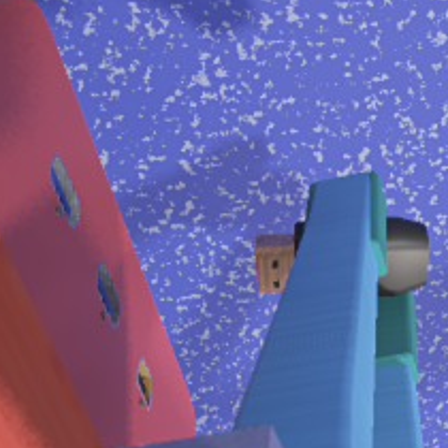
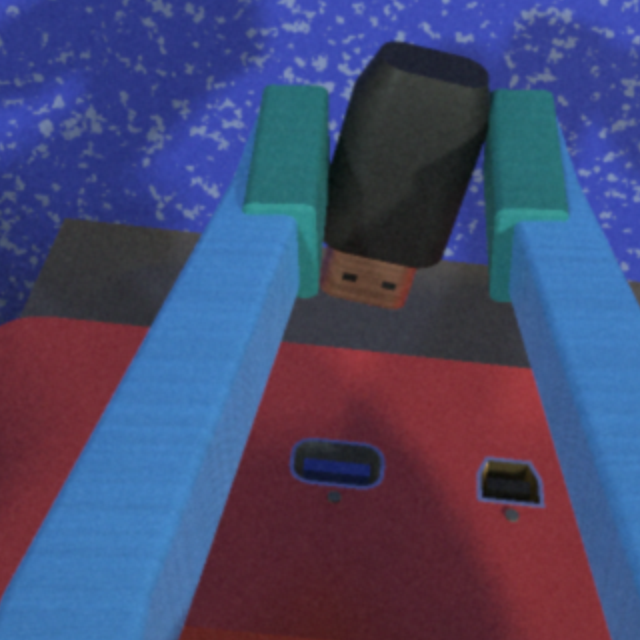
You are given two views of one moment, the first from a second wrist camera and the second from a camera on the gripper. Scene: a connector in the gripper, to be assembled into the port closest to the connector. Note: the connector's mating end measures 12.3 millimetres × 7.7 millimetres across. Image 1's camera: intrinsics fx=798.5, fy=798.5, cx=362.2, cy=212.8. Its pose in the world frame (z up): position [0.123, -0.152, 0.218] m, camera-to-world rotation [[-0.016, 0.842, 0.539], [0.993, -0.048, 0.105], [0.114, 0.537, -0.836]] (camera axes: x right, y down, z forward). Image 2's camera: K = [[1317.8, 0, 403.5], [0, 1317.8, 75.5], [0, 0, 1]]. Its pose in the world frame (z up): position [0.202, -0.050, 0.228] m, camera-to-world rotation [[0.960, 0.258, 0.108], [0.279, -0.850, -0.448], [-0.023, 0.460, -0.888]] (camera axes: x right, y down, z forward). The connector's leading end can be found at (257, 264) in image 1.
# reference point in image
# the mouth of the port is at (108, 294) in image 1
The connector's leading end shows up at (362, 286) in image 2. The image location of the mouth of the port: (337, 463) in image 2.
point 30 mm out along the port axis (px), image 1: (249, 267)
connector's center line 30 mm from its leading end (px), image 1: (397, 256)
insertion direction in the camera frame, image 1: [-0.98, 0.19, -0.01]
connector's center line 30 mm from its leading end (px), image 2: (422, 104)
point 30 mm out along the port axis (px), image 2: (358, 300)
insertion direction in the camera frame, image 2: [-0.12, 0.88, 0.46]
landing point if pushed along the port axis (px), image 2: (340, 457)
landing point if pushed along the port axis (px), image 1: (109, 292)
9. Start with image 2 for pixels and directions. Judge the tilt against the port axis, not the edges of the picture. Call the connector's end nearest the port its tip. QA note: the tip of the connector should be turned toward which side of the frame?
Right
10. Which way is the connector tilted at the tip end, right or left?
Left
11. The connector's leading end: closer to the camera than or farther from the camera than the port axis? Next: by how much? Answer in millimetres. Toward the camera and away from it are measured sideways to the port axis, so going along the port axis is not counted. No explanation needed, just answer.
farther, 1.2 mm
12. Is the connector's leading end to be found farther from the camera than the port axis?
yes
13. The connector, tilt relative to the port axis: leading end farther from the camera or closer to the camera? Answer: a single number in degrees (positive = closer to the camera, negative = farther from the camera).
-0.4
